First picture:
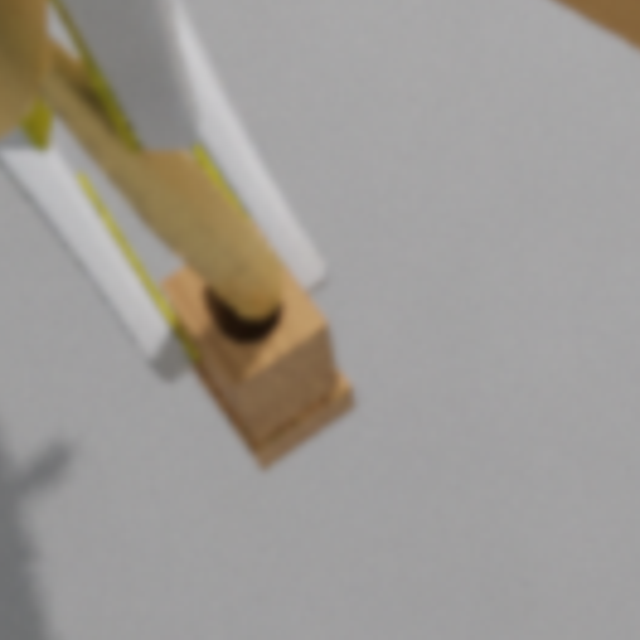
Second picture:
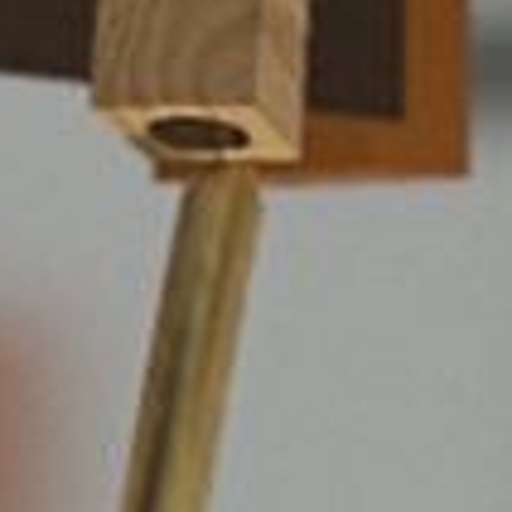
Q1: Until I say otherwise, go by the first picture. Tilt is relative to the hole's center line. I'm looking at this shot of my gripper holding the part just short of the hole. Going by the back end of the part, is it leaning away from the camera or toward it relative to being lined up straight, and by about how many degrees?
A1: Toward the camera, 3°

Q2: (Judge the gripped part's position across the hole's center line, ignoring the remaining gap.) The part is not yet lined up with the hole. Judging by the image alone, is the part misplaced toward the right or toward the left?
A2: Toward the right

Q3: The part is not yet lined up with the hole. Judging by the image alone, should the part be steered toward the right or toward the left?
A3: Toward the left

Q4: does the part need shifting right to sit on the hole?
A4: no

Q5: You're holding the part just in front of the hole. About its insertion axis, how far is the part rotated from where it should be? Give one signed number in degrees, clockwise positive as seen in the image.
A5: +38°

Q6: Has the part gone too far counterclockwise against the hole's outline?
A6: No

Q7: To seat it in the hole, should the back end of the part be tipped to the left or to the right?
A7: right

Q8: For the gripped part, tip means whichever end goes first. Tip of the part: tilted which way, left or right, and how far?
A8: 9° to the right

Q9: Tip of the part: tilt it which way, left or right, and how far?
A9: 9° to the left
